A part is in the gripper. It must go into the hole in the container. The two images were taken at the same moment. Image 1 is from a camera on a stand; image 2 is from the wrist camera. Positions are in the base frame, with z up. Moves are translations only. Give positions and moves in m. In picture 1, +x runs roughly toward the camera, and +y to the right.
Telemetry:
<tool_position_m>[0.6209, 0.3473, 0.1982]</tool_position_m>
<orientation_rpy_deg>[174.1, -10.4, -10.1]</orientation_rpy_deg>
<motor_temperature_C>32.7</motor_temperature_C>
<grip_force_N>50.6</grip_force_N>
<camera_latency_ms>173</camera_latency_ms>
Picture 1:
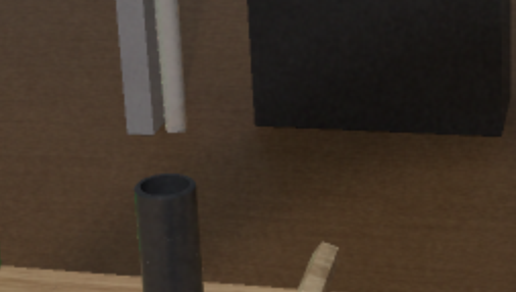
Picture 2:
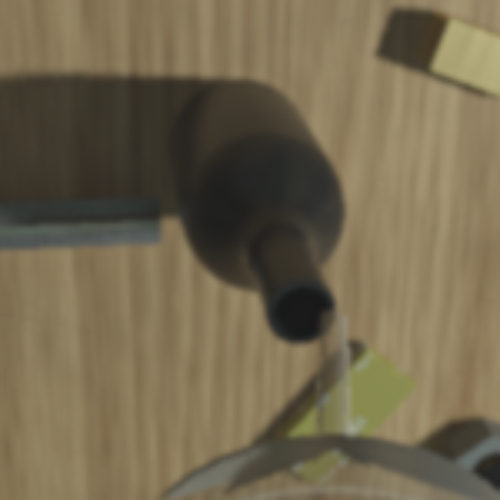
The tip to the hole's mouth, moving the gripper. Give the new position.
[0.6164, 0.3430, 0.1829]
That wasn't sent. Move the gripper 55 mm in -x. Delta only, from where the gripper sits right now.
[-0.0550, 0.0000, 0.0000]
